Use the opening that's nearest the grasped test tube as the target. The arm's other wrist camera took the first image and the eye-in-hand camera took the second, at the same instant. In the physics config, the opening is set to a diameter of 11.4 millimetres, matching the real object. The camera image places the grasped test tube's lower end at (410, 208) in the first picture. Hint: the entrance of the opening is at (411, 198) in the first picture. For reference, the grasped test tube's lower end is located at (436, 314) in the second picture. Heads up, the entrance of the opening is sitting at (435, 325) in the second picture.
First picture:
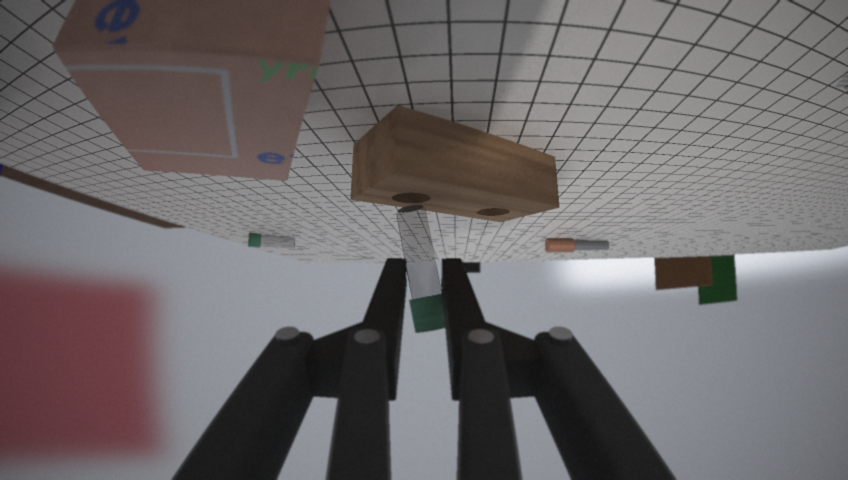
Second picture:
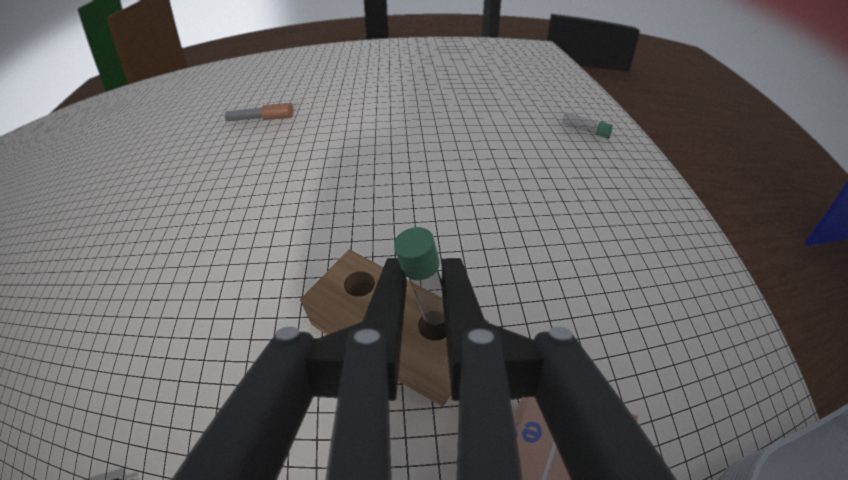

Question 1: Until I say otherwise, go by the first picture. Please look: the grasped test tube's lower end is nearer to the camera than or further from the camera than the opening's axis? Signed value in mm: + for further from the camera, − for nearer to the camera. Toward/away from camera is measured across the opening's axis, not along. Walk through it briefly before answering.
The first picture: tip at (410, 208), opening at (411, 198)
The second picture: tip at (436, 314), opening at (435, 325)
Let g be the gap along the axis, d the offset away from the first picture's camera, and s the offset to the right in the first picture
s ≈ -0.2 mm
In the first picture it looks 3.2 mm out along the axis: 0.96 g + 0.27 d = 3.2
In the second picture it looks 3.8 mm out along the axis: 0.5 g + 0.87 d - 0.02 s = 3.8
Solving: g = 2.5 mm, d = 2.9 mm
Answer: 2.9
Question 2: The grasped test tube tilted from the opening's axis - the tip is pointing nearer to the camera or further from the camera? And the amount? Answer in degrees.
0°
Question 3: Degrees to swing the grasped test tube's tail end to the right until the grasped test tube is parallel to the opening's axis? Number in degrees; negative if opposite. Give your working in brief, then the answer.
Tip at (410, 208)
30 mm back along its center line: (429, 309)
If it were straight, that would be at (409, 311)
The difference has a component of 19.7 px to the right
At about 3.5 px/mm, that's 19.7 / 3.5 = 5.6 mm
Its tail end leans asin(5.6 / 30) = 11° that way, so its tip points to the left
Answer: -11
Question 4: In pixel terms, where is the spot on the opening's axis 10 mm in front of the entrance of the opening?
(411, 232)
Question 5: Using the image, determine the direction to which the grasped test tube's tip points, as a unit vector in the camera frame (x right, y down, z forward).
[-0.19, -0.97, 0.15]
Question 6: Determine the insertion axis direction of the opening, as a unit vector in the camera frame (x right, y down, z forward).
[0.00, -0.99, 0.16]
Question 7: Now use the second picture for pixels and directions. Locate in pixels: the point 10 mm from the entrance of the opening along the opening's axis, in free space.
(435, 309)
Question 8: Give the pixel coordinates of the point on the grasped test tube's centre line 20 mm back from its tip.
(424, 278)
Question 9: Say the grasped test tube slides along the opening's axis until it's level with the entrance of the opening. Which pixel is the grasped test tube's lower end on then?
(436, 317)
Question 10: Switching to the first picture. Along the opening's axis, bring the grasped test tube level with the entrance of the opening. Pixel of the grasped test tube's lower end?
(410, 200)
